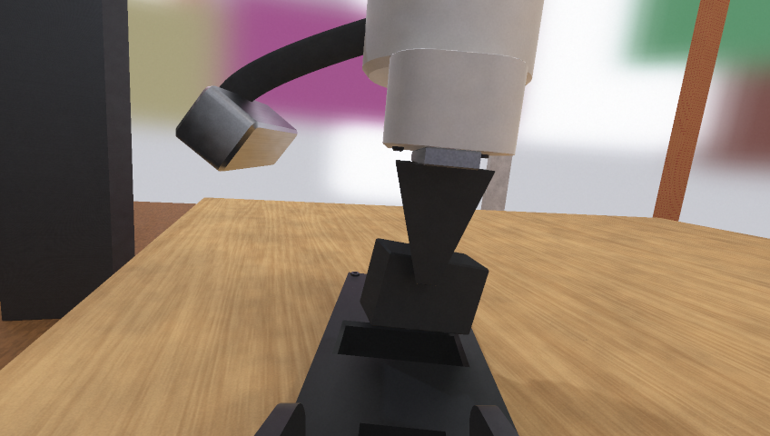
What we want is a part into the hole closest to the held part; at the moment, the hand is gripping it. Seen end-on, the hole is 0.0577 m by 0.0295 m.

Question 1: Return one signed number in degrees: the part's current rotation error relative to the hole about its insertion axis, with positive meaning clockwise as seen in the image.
-19

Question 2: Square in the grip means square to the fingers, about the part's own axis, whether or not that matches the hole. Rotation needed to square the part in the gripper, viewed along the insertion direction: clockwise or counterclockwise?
Clockwise

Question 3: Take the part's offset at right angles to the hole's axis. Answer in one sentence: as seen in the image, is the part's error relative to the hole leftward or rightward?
Its error is rightward.

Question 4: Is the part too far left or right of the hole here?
right

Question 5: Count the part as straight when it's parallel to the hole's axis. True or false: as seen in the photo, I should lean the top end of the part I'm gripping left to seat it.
True

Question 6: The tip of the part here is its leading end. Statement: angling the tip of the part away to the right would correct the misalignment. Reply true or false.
true

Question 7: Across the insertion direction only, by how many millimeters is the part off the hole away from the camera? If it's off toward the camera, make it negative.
+6.1 mm

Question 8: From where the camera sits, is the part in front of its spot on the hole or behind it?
behind

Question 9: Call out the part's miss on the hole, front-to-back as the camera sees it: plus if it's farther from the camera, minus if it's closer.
+6.1 mm
